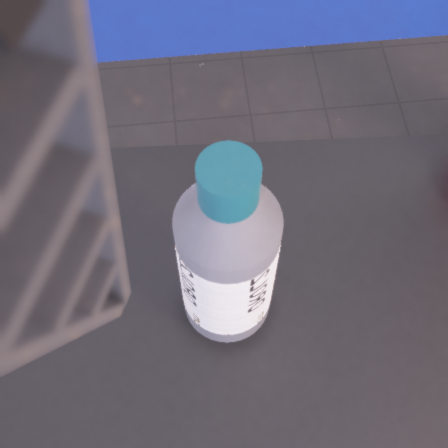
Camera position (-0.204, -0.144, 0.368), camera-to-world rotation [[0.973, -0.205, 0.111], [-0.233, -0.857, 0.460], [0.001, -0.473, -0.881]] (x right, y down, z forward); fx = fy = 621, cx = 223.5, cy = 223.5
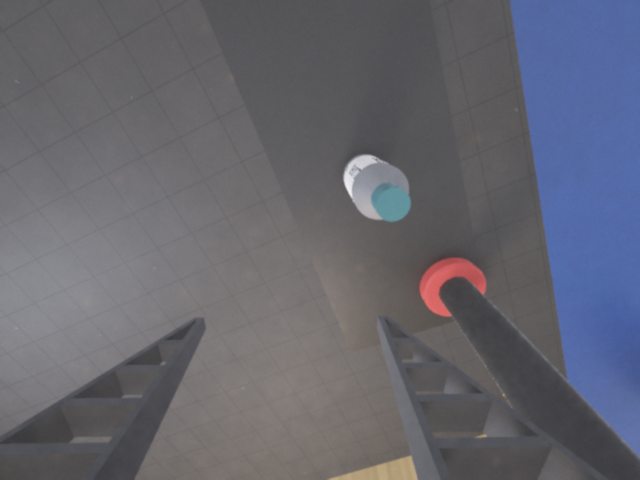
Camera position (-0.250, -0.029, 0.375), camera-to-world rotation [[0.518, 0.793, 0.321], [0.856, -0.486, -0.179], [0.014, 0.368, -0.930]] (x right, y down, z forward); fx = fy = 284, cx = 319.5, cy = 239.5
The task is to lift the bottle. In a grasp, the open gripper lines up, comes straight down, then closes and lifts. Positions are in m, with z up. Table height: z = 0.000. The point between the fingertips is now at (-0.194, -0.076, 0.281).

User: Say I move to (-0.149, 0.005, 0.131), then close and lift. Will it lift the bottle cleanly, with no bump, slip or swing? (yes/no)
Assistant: no

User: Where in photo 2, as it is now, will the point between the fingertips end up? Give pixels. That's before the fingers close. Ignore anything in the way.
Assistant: (407, 211)

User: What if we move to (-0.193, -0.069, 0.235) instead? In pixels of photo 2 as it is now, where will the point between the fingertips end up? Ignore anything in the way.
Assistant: (308, 265)

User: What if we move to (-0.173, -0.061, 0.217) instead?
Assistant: (336, 269)

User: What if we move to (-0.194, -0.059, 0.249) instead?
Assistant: (324, 265)

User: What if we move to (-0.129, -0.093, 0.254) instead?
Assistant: (331, 384)

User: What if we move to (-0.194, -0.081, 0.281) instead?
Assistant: (280, 328)

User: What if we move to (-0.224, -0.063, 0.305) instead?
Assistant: (263, 279)

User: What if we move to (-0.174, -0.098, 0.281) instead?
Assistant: (273, 375)
